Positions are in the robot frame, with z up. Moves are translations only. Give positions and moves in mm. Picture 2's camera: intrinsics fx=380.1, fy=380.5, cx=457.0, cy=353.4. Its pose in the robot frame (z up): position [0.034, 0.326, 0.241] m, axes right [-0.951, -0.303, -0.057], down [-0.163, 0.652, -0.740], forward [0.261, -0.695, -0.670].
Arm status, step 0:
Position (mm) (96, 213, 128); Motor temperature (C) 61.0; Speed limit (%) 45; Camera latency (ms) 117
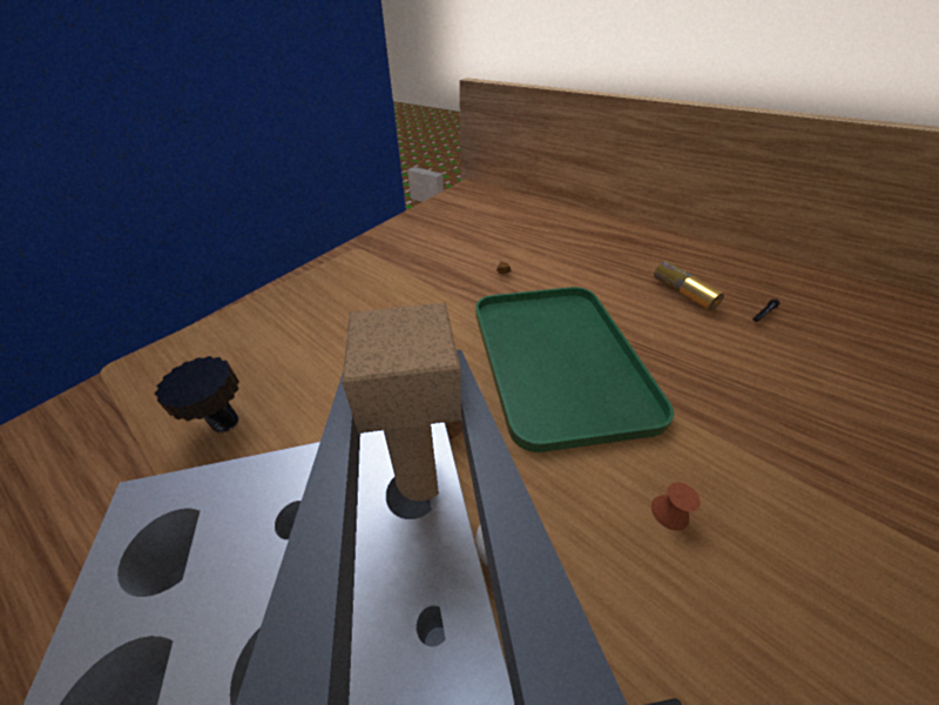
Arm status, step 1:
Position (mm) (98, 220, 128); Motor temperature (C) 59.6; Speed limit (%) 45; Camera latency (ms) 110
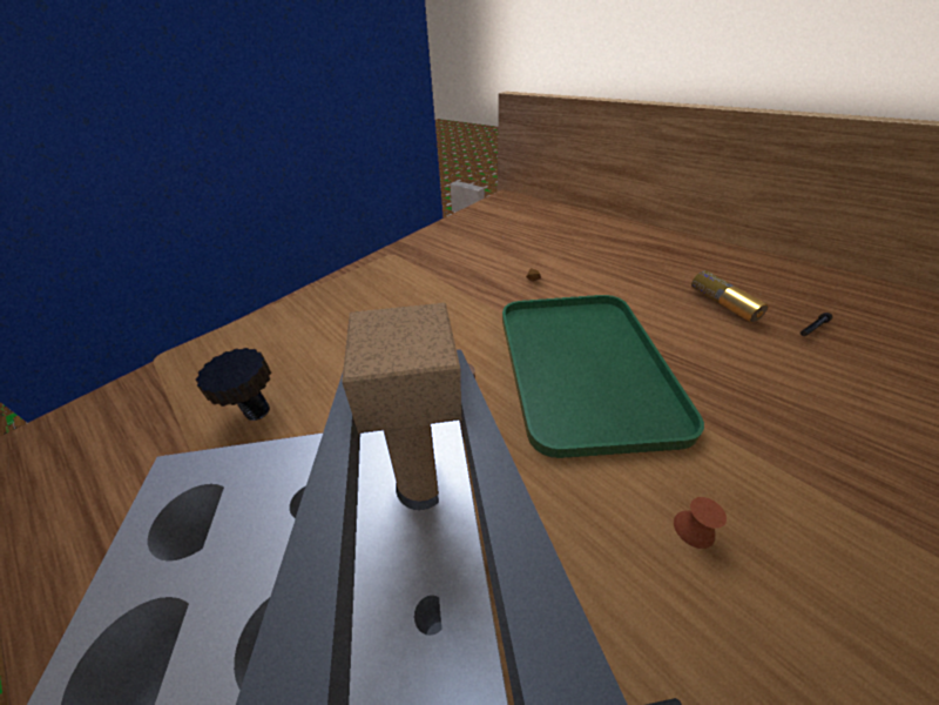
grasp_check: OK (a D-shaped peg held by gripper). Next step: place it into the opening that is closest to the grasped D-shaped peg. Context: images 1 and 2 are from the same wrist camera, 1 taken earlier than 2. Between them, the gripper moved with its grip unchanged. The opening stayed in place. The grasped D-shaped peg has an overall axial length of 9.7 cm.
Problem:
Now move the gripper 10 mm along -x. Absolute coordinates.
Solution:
(88, 220, 128)
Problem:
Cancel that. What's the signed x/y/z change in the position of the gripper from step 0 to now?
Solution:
(2, 7, 0)
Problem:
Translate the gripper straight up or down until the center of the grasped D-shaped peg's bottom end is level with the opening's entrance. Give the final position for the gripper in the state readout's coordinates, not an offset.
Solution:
(98, 220, 128)
